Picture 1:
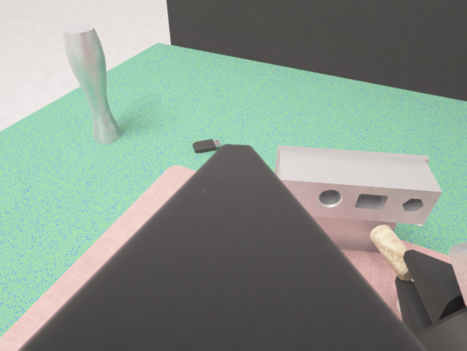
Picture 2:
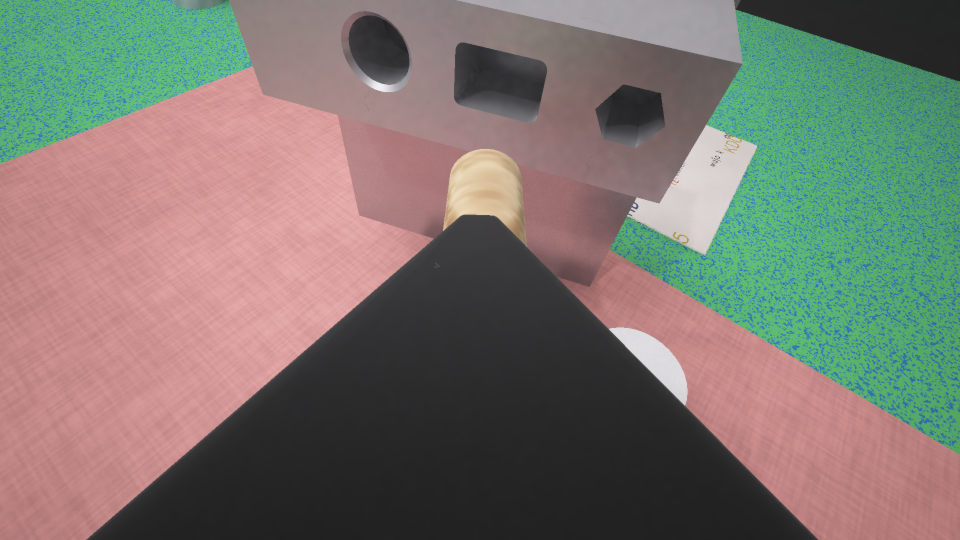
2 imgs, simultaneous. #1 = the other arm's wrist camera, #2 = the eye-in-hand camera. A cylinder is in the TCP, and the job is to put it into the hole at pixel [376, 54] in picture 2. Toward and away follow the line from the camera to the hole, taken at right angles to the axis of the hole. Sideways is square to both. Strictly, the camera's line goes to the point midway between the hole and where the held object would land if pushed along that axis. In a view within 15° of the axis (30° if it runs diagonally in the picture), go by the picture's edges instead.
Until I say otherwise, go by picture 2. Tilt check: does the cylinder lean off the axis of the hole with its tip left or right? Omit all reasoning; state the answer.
Left
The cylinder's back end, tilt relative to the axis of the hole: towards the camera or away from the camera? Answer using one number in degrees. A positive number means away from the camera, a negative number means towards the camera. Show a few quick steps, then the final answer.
Tip at (485, 176)
10 mm back along its center line: (484, 205)
If it were straight, that would be at (470, 207)
The difference has a component of 8.9 px towards the camera
At about 3.73 px/mm, that's 8.9 / 3.73 = 2.4 mm
Its back end leans asin(2.4 / 10) = 14° that way, so its tip points away from the camera
Final answer: -14
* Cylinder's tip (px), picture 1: (378, 231)
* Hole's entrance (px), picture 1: (330, 198)
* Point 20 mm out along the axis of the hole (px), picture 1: (333, 219)
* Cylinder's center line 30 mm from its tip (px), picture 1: (404, 264)
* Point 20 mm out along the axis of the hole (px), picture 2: (330, 98)
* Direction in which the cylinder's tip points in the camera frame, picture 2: [0.03, -0.73, 0.68]
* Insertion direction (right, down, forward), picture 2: [0.32, -0.74, 0.59]
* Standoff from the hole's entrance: 18.3 mm
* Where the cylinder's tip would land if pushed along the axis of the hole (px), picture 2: (508, 129)
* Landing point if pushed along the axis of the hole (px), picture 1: (372, 212)
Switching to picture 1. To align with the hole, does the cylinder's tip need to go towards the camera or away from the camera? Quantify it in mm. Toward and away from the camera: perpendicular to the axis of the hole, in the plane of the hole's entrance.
Towards, 22.0 mm
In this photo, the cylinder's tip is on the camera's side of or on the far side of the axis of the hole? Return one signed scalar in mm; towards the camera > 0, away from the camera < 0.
-22.0
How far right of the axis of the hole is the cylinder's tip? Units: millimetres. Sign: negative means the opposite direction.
+26.9
